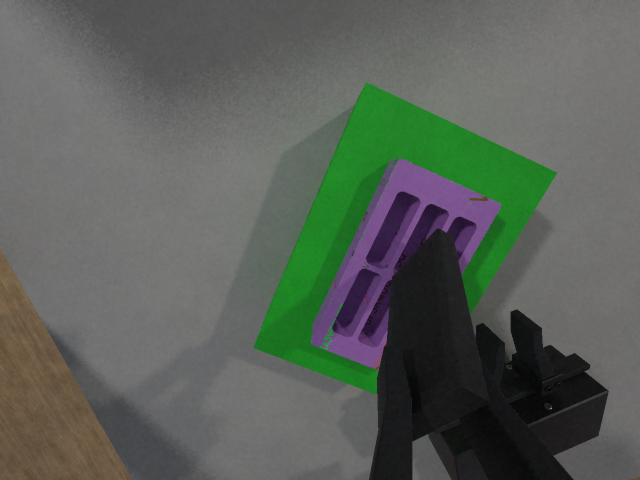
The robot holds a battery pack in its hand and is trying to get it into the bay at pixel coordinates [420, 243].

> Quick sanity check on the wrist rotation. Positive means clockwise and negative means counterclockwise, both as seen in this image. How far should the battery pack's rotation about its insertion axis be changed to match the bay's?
-6°

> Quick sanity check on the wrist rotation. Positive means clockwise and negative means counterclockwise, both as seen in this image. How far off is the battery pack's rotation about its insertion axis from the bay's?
6°

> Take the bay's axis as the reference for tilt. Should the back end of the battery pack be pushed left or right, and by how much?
Right, 13°

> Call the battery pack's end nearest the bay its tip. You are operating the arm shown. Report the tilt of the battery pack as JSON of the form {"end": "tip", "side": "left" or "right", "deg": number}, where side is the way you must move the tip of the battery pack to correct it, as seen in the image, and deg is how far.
{"end": "tip", "side": "left", "deg": 13}

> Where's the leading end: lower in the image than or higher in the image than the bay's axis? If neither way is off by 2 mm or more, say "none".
Lower

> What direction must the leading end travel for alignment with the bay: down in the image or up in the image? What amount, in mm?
6 mm up

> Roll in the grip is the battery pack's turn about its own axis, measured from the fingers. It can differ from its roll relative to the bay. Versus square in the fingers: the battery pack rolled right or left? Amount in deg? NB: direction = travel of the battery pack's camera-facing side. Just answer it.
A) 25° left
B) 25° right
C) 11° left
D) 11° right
B

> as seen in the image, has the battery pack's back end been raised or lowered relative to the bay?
it's been lowered.

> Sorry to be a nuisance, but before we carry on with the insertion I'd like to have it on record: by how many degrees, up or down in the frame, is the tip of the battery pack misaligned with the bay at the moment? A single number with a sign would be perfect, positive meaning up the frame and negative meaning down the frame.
+18°
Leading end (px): x=420, y=259
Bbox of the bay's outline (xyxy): [391, 202, 451, 282]
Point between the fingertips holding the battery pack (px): x=424, y=365
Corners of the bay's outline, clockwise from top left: x=428, y=202, x=451, y=212, x=413, y=282, x=391, y=273
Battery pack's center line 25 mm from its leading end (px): x=421, y=288
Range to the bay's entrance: 18.8 cm
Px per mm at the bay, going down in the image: 1.6
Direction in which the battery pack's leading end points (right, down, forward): [0.24, -0.53, 0.81]
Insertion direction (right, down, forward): [0.02, -0.25, 0.97]
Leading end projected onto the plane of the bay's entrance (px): x=415, y=253
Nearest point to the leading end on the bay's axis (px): x=426, y=248
